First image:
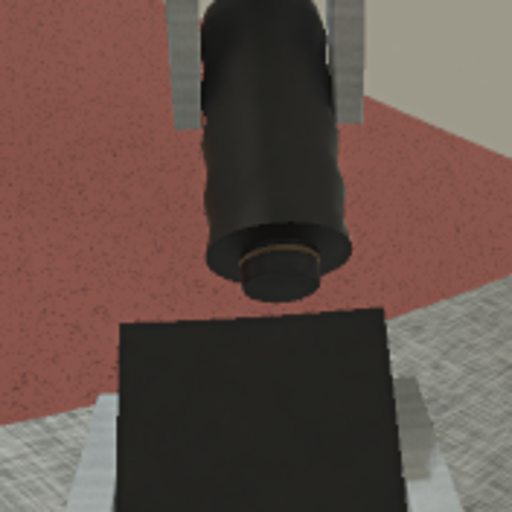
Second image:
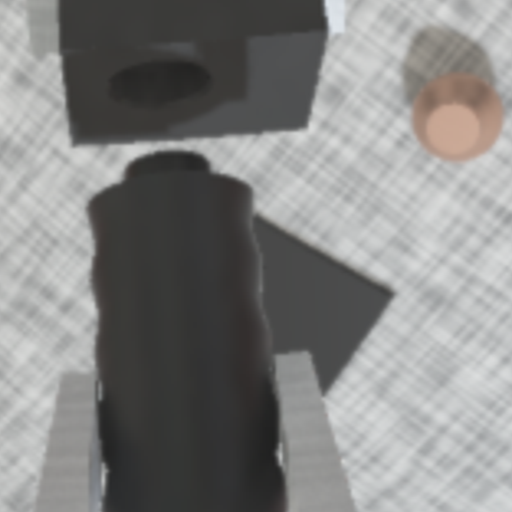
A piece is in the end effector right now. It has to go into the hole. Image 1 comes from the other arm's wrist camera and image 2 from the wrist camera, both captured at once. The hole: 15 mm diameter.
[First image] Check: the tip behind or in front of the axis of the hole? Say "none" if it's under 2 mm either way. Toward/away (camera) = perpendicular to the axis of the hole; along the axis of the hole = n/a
behind
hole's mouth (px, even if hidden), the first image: (286, 347)
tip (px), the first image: (281, 288)
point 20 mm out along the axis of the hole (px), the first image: (279, 239)
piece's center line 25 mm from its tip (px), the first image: (271, 162)
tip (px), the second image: (167, 167)
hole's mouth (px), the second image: (160, 85)
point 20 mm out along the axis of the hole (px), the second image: (169, 205)
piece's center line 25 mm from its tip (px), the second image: (180, 322)
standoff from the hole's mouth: 12.3 mm
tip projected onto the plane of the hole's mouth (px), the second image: (161, 95)
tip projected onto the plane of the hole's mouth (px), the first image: (285, 354)
